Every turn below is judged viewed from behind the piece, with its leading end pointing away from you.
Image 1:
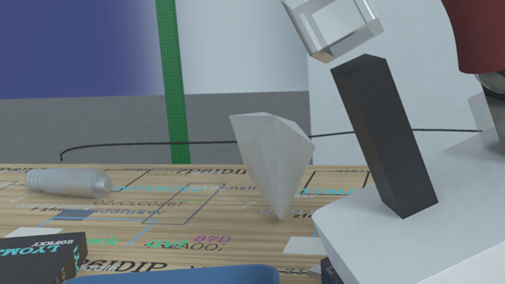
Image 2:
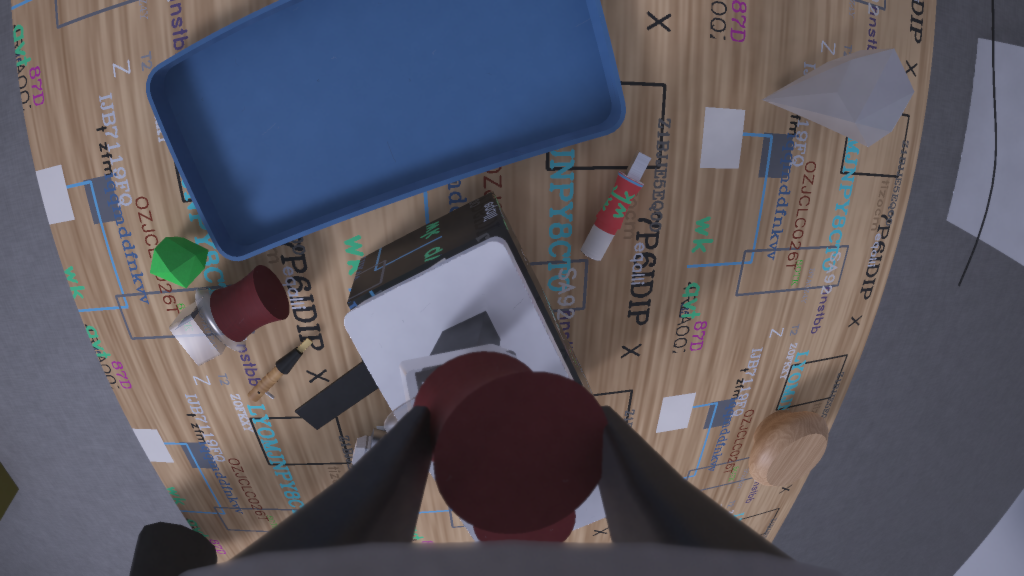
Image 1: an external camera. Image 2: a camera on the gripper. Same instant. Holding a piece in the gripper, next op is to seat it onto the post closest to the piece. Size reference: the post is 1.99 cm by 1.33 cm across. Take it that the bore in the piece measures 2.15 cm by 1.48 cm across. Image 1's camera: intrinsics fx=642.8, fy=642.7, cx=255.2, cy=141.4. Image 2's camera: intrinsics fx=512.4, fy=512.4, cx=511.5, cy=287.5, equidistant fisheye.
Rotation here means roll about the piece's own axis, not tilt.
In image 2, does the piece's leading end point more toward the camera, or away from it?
Away

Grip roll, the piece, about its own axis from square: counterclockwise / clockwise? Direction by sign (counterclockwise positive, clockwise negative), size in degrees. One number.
10
